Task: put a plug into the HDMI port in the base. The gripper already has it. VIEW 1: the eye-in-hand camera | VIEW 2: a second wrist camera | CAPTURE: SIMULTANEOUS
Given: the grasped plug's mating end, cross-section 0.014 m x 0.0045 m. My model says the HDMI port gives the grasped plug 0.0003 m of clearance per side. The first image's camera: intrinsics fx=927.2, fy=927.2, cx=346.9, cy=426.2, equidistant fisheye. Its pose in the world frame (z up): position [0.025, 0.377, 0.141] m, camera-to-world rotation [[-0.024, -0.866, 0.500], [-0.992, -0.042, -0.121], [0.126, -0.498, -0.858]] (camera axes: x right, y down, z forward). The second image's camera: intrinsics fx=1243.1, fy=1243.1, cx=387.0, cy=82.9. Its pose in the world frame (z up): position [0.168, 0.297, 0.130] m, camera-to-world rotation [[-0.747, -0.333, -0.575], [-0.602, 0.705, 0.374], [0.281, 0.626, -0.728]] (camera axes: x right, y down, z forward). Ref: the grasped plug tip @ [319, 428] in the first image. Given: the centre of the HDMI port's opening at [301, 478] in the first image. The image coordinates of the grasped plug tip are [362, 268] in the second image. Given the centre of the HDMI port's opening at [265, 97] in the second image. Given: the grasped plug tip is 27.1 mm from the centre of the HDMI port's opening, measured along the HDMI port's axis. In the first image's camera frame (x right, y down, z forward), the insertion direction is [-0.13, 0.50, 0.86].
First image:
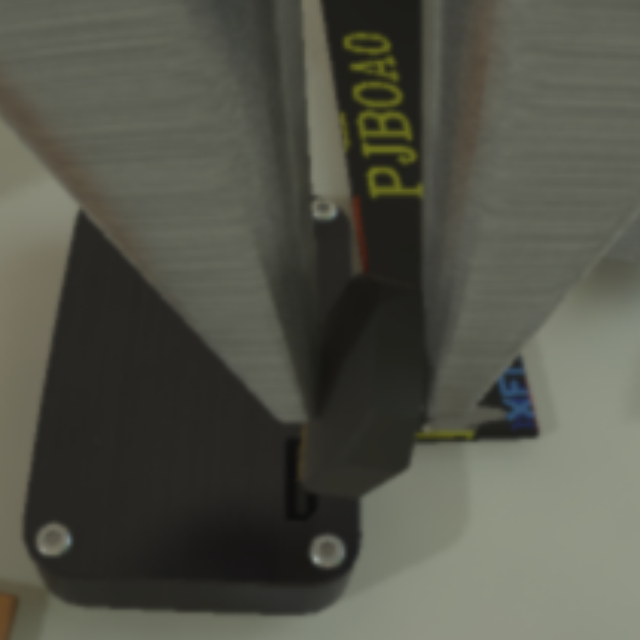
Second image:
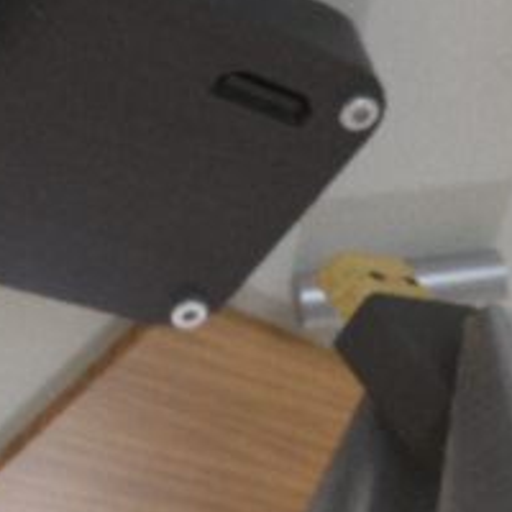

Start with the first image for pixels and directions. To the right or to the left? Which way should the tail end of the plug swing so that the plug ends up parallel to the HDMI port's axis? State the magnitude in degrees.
11° left

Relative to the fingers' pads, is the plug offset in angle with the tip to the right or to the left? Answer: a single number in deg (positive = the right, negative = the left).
-18

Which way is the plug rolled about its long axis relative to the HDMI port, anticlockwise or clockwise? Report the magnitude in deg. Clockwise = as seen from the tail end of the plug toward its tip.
3° clockwise

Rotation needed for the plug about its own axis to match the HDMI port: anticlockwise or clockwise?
anticlockwise

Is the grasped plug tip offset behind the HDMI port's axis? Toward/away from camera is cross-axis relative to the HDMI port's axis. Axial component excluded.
no

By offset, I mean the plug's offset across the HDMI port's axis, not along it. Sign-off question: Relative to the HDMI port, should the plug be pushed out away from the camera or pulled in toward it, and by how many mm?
Out away from the camera, 6.5 mm

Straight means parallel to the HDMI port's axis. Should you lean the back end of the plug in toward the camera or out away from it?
away

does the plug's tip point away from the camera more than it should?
yes

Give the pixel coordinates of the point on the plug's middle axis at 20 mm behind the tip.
[367, 381]

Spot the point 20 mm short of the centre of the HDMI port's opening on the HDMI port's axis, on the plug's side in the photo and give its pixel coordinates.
[314, 412]

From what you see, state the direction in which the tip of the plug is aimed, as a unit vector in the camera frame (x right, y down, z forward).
[-0.28, 0.25, 0.93]

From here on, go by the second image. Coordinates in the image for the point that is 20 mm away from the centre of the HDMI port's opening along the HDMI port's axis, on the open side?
[301, 208]

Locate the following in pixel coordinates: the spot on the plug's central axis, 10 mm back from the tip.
[412, 329]

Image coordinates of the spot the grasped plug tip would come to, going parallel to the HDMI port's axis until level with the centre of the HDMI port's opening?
[306, 114]

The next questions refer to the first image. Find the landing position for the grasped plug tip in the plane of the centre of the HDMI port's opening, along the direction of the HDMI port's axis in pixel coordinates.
[301, 517]

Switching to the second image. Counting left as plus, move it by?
4.2 mm

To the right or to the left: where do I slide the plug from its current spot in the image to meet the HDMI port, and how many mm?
To the left, 4.2 mm
